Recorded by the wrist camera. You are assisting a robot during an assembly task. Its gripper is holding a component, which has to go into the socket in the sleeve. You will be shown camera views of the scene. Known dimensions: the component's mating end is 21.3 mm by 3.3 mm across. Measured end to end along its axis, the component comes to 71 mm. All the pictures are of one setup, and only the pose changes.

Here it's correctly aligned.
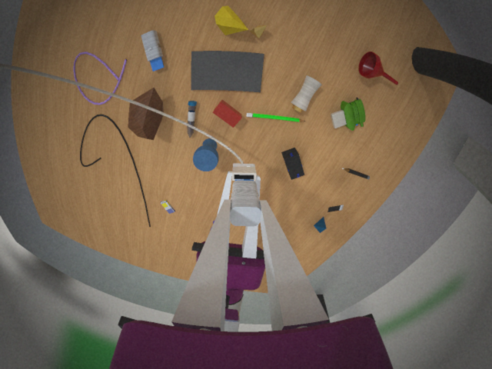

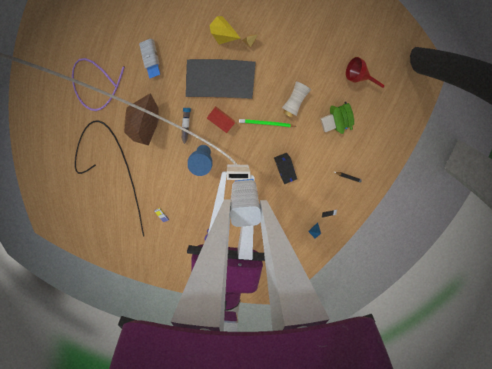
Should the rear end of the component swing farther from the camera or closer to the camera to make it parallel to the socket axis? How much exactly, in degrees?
Closer, 4 degrees
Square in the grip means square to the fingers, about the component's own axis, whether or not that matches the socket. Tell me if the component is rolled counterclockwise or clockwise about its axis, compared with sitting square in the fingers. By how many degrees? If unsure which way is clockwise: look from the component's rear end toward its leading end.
Counterclockwise, 7 degrees
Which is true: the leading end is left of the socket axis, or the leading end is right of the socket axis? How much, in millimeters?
Right, 6.1 mm
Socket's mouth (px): (238, 175)

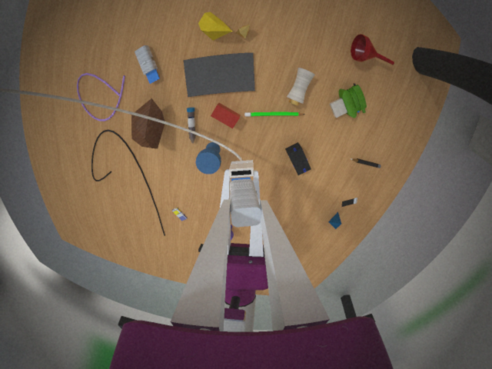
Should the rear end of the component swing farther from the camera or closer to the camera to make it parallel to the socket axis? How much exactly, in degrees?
Closer, 4 degrees
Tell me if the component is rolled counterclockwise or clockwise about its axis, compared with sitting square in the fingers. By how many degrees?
Counterclockwise, 5 degrees
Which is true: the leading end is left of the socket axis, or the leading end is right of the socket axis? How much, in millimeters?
Right, 0.7 mm
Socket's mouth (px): (241, 172)

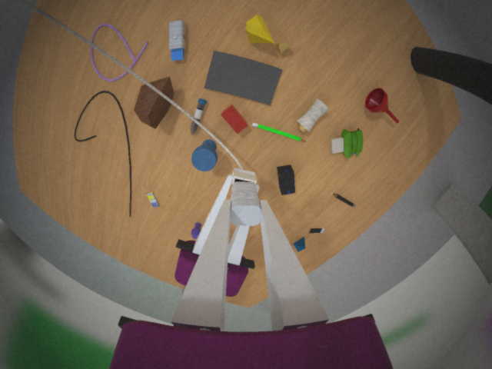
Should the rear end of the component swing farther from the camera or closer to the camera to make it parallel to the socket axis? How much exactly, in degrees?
0 degrees
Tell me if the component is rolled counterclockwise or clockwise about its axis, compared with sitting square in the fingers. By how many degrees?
0 degrees
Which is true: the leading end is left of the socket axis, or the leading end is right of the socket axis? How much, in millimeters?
Left, 1.2 mm
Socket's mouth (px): (244, 182)

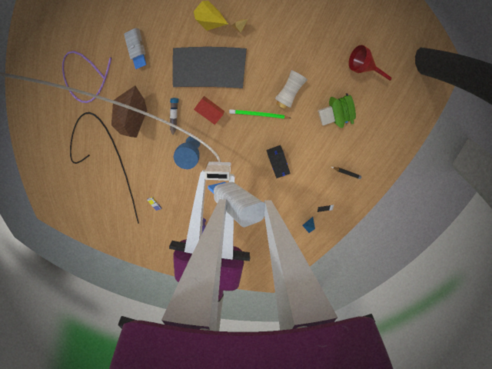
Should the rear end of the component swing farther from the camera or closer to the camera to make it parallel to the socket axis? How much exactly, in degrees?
Farther, 13 degrees
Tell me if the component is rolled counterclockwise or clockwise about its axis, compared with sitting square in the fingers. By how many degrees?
Counterclockwise, 1 degree
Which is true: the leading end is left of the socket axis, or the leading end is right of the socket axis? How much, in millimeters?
Right, 1.8 mm
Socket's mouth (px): (217, 176)

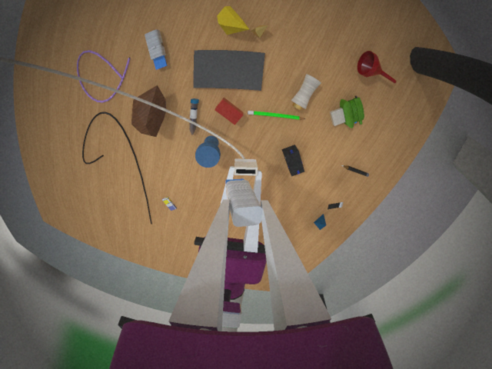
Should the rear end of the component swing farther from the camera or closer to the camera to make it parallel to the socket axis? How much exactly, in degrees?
Closer, 1 degree
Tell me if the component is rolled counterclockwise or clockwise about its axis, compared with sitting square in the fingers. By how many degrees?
0 degrees
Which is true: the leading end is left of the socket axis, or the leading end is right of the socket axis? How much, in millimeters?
Left, 13.1 mm
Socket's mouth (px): (245, 171)

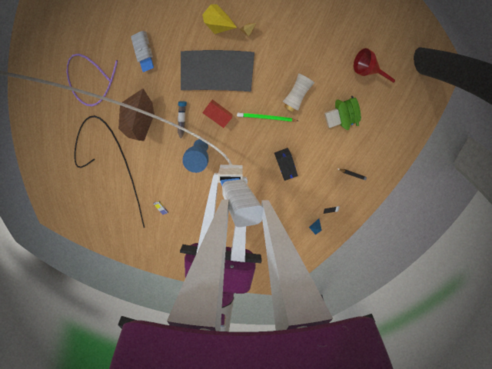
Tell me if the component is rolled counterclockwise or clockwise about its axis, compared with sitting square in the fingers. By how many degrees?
Counterclockwise, 1 degree
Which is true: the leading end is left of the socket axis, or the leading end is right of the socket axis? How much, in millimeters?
Left, 0.3 mm
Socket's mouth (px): (230, 178)

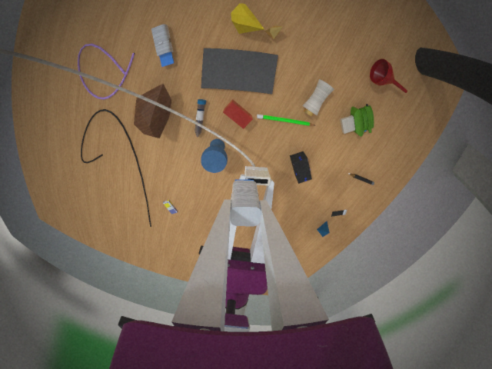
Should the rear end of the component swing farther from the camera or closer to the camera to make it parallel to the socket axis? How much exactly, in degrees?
0 degrees
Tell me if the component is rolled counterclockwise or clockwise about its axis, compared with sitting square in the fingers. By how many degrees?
0 degrees
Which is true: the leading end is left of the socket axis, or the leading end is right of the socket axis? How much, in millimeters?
Left, 15.6 mm
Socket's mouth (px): (257, 181)
